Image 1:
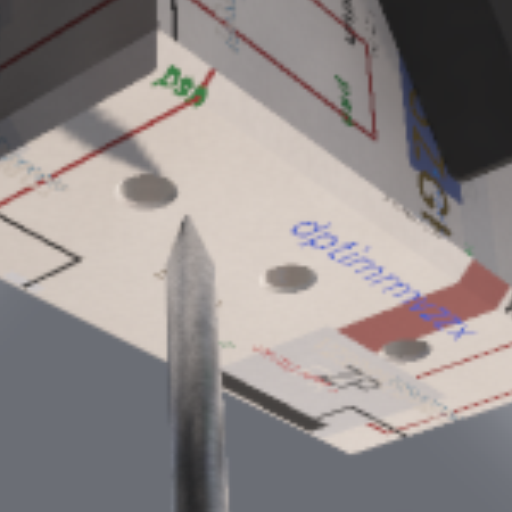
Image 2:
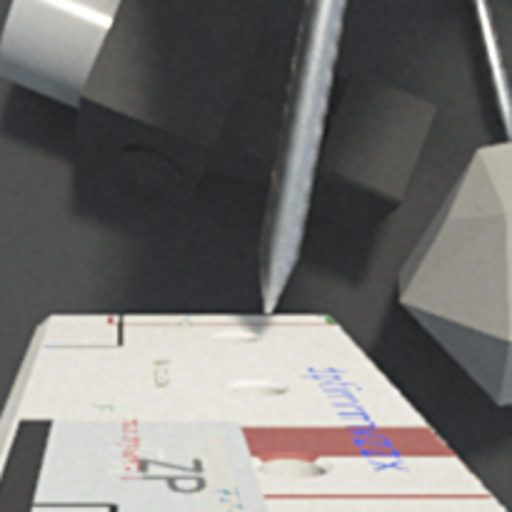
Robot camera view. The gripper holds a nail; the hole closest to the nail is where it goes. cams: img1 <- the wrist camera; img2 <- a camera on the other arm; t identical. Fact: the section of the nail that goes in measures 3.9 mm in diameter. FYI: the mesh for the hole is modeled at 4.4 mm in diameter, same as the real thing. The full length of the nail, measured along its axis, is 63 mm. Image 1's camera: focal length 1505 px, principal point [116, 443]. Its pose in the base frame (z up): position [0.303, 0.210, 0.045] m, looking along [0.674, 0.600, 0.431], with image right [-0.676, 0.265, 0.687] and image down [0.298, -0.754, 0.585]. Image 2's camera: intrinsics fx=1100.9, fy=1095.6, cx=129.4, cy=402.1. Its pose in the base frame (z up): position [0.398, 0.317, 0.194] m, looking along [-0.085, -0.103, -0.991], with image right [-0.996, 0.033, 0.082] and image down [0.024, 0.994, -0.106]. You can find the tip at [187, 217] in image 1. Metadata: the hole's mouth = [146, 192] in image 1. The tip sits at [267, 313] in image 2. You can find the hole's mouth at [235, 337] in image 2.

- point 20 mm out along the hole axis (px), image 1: [150, 414]
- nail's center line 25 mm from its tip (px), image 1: [198, 460]
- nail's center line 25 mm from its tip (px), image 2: [315, 54]
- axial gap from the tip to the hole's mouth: 3 mm
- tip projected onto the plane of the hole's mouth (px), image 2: [266, 341]
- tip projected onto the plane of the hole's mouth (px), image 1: [186, 188]

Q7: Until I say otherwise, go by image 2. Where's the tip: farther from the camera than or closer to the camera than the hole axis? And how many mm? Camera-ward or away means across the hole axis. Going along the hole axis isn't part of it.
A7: closer, 1 mm

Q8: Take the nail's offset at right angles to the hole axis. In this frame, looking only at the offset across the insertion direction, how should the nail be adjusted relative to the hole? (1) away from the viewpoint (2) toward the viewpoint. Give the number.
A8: 1

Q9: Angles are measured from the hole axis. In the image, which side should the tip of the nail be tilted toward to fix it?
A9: Right

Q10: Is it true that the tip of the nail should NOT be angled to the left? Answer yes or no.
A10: yes

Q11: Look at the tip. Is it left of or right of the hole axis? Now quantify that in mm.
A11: right, 3 mm

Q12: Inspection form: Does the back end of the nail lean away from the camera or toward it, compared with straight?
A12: The back end leans 13° away from the camera.

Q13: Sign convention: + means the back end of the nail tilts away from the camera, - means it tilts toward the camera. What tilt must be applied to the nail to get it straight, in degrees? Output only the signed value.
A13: -13
